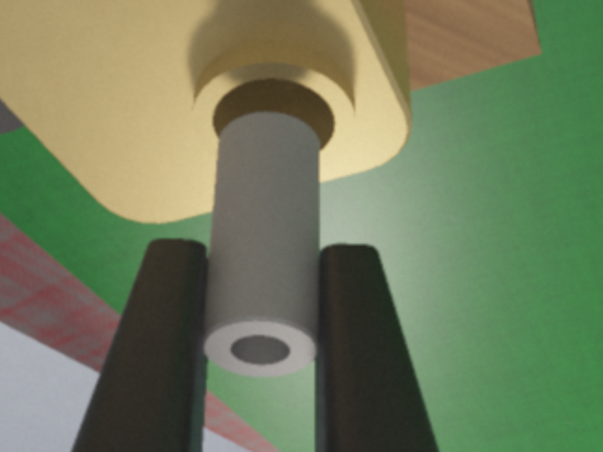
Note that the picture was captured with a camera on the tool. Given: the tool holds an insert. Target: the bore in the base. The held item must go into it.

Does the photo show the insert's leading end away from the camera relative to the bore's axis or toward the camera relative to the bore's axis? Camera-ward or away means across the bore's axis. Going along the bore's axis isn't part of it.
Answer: Toward
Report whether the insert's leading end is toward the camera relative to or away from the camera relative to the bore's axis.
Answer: Toward
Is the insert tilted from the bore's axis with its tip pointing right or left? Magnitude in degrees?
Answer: 0 degrees
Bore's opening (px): (273, 124)
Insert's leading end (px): (269, 148)
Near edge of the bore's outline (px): (275, 78)
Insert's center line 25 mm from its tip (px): (261, 320)
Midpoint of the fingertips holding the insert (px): (263, 278)
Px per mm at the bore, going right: 7.8
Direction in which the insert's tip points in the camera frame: [0.01, -0.85, 0.52]
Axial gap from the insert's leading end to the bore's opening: 5.5 mm
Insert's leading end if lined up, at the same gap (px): (272, 156)
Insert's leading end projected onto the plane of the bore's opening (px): (270, 115)
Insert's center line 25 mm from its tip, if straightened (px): (261, 320)
